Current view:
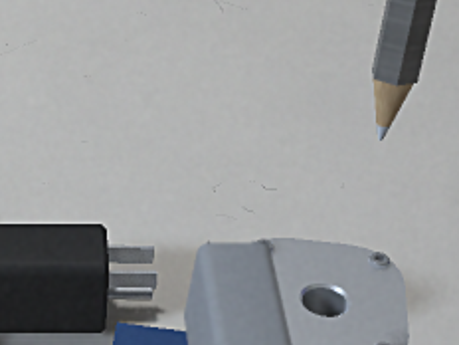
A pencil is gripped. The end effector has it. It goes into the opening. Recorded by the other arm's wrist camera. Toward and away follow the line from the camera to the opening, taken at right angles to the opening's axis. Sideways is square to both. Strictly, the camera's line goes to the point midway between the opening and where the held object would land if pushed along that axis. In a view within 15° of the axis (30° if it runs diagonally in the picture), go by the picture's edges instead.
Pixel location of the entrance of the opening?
(325, 299)
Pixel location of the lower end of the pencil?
(380, 139)
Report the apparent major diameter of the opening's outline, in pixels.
46
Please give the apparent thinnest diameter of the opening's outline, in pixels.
28
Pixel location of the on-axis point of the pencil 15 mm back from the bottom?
(396, 67)
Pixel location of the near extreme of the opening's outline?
(321, 313)
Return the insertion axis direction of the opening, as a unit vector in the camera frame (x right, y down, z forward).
[0.03, 0.75, 0.66]
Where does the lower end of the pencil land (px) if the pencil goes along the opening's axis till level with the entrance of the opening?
(340, 301)
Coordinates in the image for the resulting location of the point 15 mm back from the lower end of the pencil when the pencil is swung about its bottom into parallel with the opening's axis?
(396, 72)
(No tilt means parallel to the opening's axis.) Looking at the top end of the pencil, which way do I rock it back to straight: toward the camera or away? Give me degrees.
Toward the camera, 8.8°
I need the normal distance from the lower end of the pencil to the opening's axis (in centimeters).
0.33
